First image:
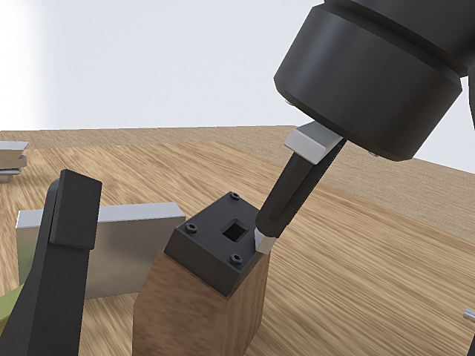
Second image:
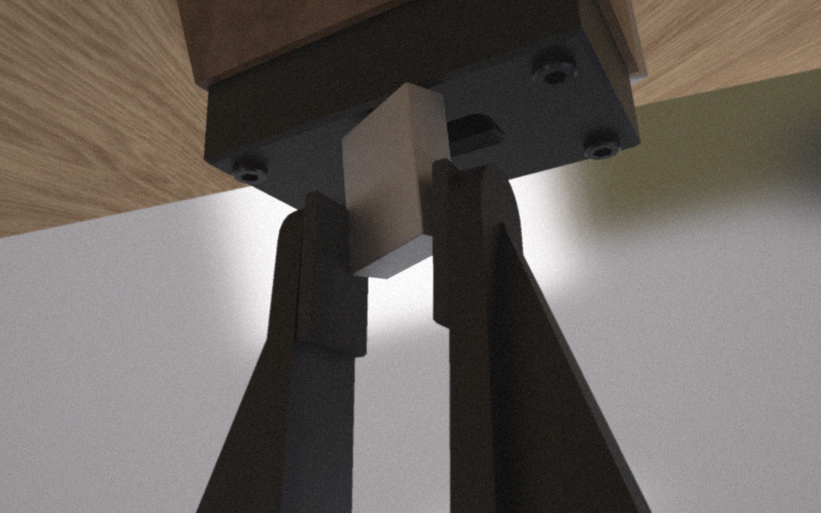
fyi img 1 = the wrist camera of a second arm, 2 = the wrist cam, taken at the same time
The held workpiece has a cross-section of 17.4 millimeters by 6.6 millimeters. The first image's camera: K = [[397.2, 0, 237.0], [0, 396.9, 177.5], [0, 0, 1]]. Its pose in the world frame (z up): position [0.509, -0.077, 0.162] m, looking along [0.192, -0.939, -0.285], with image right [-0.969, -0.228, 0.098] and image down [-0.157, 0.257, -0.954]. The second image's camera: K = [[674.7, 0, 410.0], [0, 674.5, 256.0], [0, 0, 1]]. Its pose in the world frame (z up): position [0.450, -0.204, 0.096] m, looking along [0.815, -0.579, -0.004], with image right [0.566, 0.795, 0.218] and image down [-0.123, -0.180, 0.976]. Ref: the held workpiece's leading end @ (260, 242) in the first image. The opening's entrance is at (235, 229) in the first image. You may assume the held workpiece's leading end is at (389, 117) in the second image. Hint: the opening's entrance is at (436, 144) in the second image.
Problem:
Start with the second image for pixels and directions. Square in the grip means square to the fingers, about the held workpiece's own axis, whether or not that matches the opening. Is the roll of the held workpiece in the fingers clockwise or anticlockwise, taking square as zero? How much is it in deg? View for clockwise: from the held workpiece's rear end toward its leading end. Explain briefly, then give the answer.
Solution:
Across its leading end, its midline runs from (371, 111) to (407, 122)
Square in the fingers, that would run from (378, 107) to (401, 126)
So it's rolled about 25° anticlockwise
Answer: Anticlockwise, 25 degrees
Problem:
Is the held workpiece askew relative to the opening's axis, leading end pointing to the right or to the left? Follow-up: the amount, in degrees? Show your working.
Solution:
Leading end at (389, 117)
20 mm back along its center line: (401, 244)
If it were straight, that would be at (394, 244)
The difference has a component of 7.3 px to the right
At about 7.28 px/mm, that's 7.3 / 7.28 = 1.0 mm
Its rear end leans asin(1.0 / 20) = 3° that way, so its leading end points to the left
Answer: Left, 3 degrees
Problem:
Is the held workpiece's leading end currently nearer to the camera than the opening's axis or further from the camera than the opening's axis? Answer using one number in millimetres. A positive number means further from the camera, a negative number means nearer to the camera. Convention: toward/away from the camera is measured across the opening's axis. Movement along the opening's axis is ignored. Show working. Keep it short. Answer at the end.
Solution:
The second image: leading end at (389, 117), opening at (436, 144)
The first image: leading end at (260, 242), opening at (235, 229)
Let g be the gap along the axis, d the offset away from the second image's camera, and s the offset to the right in the second image
s ≈ -7.1 mm
In the second image it looks -4.4 mm out along the axis: 0.88 g + 0.48 d + 0.02 s = -4.4
In the first image it looks 14.2 mm across the axis (right is positive): -0.8 d - 0.6 s = 14.2
Solving: g = 1.9 mm, d = -12.4 mm
Answer: -12.4
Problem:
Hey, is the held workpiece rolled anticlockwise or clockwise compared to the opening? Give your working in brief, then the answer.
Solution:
Across its leading end, its midline runs from (371, 111) to (407, 122)
Matched to the opening, that would run from (378, 107) to (401, 126)
So it's rolled about 25° anticlockwise
Answer: Anticlockwise
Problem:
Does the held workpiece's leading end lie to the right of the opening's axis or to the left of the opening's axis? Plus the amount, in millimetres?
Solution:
Left, 7.1 mm
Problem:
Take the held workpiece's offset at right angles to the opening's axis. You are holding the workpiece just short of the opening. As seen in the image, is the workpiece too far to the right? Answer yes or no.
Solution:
No
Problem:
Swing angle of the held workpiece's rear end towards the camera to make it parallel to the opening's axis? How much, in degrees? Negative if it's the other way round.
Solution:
0
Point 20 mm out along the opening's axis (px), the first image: (252, 198)
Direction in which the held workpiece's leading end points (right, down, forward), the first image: [-0.39, 0.82, 0.42]
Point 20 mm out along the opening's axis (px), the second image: (443, 258)
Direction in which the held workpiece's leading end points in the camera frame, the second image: [-0.09, -0.94, 0.33]
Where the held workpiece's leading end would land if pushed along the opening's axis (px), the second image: (389, 105)
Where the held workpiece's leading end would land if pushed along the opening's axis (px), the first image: (259, 245)
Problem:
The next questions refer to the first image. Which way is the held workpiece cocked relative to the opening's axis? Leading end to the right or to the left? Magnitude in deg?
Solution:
Right, 2 degrees
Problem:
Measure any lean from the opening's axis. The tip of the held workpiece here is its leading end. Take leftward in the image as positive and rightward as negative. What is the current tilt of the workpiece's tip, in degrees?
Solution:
-2°
